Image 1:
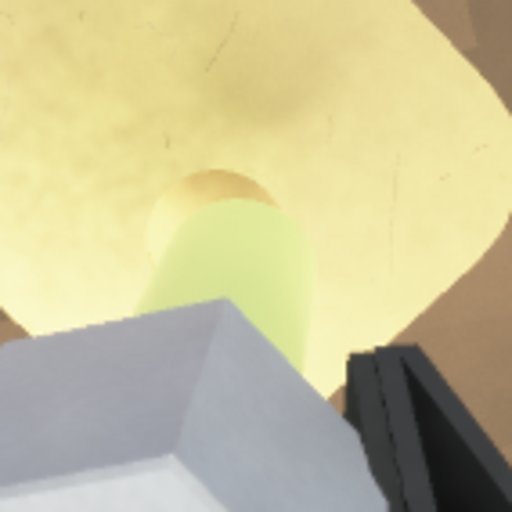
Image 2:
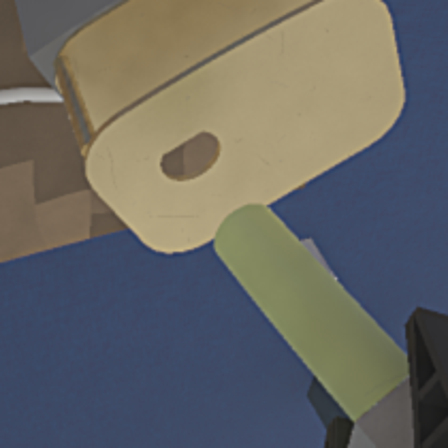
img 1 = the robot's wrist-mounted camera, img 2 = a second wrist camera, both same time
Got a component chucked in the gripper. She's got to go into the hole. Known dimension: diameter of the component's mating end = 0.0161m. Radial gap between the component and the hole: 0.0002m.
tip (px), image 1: (239, 275)
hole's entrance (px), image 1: (215, 237)
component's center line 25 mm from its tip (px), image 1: (214, 350)
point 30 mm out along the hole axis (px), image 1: (239, 319)
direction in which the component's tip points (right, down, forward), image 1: [0.15, -0.23, 0.96]
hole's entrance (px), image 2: (190, 156)
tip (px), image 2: (244, 232)
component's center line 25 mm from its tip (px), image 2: (302, 299)
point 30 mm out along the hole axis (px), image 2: (236, 241)
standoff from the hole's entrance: 27.0 mm
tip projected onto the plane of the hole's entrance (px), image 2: (203, 157)
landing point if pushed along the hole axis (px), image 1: (218, 206)
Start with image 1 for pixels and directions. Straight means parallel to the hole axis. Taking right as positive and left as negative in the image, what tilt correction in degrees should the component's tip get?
-9°
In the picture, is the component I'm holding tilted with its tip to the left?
No
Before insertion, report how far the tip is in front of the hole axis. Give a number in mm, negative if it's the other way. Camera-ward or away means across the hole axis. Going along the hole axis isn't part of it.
3.5
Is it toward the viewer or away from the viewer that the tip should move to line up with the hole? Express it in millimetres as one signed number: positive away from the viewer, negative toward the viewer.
3.5
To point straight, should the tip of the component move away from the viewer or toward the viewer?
toward
